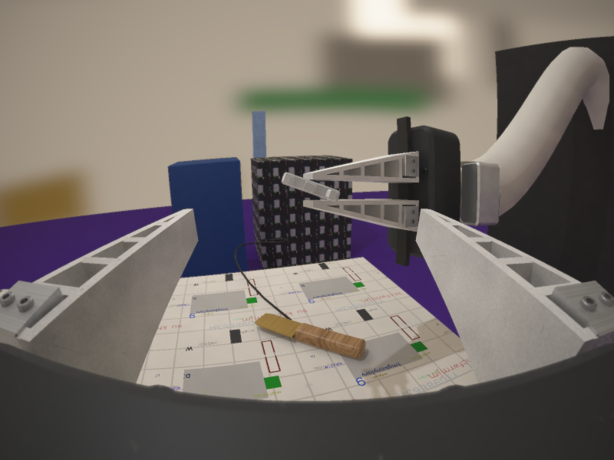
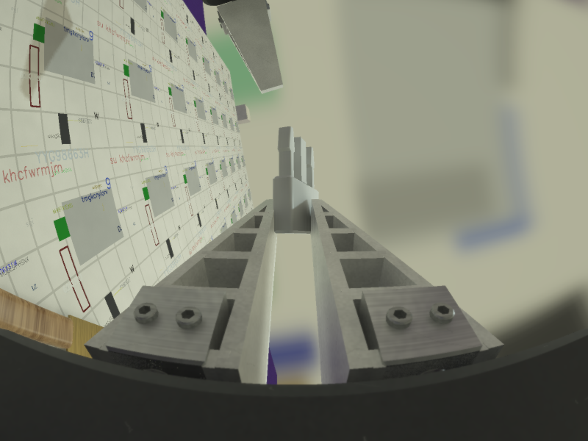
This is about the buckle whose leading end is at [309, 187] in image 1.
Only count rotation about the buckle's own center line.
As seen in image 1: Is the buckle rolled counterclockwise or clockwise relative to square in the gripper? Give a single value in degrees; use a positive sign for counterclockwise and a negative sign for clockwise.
-20

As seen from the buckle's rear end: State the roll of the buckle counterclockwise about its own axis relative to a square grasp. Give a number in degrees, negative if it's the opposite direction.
20

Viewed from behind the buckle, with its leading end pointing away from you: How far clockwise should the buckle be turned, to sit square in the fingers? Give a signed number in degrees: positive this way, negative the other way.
20

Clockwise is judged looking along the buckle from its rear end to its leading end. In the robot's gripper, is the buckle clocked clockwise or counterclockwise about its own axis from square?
counterclockwise
